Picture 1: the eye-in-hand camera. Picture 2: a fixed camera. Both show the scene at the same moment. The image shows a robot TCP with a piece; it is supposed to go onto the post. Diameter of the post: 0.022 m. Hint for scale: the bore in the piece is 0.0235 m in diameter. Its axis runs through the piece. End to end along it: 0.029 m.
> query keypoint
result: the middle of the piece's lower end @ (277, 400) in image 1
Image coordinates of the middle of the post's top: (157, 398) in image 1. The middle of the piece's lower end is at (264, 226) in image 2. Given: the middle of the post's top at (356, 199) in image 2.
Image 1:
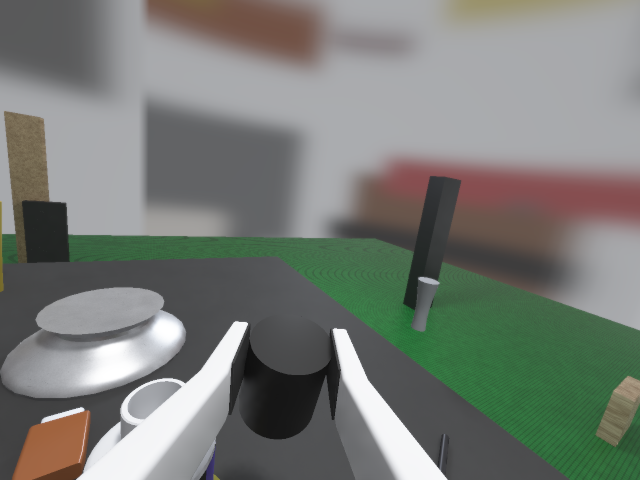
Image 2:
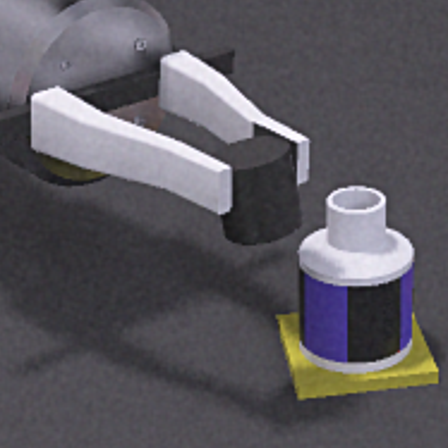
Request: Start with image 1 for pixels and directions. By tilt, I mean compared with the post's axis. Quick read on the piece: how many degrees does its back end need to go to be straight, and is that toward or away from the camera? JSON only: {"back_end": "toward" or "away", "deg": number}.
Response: {"back_end": "away", "deg": 10}

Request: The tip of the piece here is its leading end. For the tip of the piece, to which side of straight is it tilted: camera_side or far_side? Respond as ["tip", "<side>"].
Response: ["tip", "far_side"]

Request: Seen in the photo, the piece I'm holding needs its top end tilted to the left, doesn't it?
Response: Yes

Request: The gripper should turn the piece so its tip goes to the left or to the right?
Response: So the tip goes to the right.
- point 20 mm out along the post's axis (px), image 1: (157, 350)
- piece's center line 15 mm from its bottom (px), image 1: (284, 370)
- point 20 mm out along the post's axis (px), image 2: (356, 150)
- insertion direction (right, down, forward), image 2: [-0.02, 0.96, 0.29]
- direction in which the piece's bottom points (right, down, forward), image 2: [0.15, 0.95, 0.26]
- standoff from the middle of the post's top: 4.1 mm
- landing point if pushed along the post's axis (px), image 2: (264, 237)
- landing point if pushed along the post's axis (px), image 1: (276, 409)

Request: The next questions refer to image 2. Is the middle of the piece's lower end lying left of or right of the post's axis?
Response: left

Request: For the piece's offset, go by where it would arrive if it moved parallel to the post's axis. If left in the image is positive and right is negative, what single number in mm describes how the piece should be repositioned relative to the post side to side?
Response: -33.2 mm

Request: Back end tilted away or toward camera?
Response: away

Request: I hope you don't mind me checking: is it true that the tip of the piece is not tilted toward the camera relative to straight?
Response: No
